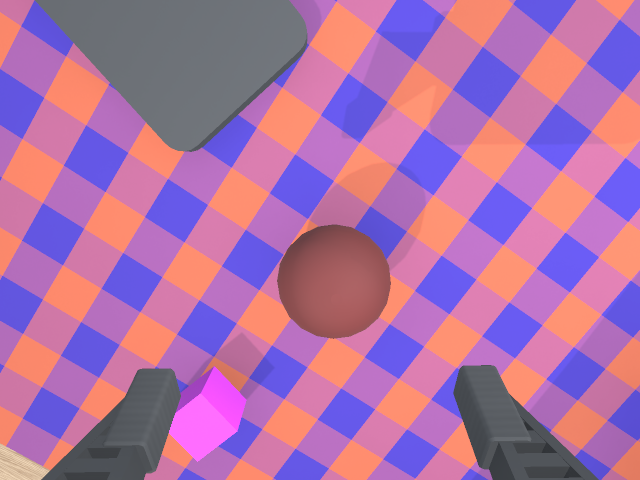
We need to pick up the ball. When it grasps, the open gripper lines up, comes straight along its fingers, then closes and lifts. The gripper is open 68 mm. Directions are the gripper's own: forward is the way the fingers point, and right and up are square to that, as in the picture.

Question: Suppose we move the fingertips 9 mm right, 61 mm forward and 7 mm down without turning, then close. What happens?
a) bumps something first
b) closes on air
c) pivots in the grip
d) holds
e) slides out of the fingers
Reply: d

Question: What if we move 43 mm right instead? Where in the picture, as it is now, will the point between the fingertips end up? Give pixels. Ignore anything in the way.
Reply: [492, 379]

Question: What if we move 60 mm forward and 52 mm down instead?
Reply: [317, 349]
